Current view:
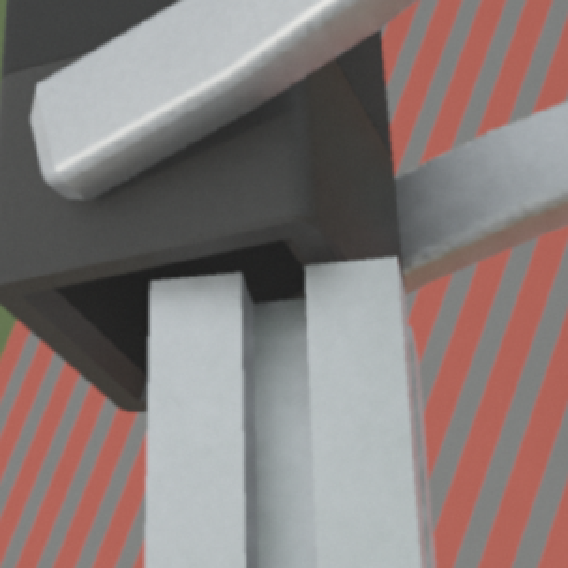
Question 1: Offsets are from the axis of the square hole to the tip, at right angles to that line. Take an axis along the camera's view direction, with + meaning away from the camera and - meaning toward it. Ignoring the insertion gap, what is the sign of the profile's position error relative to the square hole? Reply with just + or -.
-
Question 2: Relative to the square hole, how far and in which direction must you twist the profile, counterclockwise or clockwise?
Twist it 11° counterclockwise.
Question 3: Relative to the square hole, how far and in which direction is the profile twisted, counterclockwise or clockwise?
It's twisted 11° clockwise.
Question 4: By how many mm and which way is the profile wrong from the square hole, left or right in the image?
7 mm right
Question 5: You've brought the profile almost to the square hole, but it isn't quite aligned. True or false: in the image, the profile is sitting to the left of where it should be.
False
